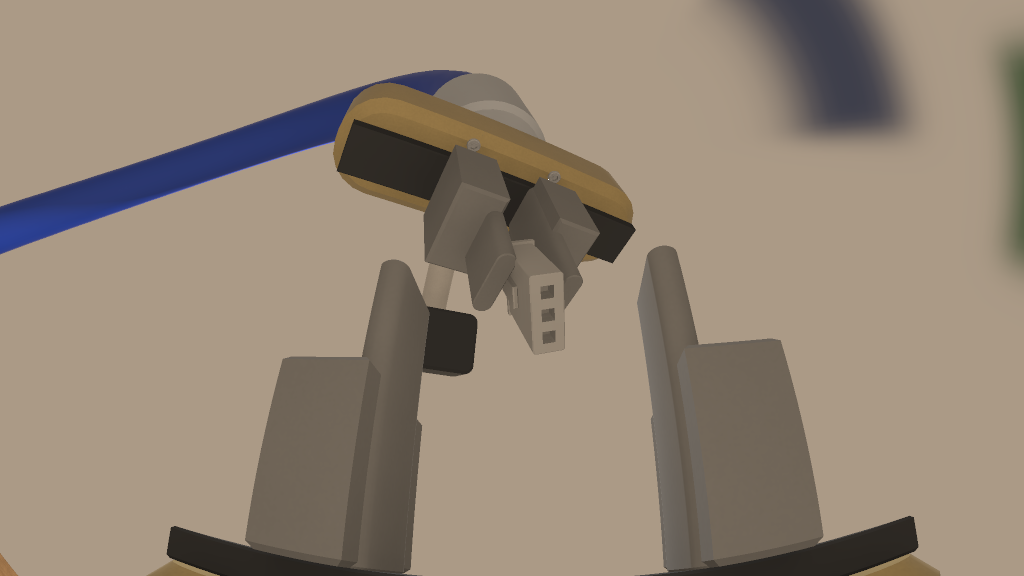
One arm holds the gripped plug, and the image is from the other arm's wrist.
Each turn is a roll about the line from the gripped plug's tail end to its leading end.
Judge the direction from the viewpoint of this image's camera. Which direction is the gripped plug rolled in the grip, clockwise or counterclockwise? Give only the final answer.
Counterclockwise
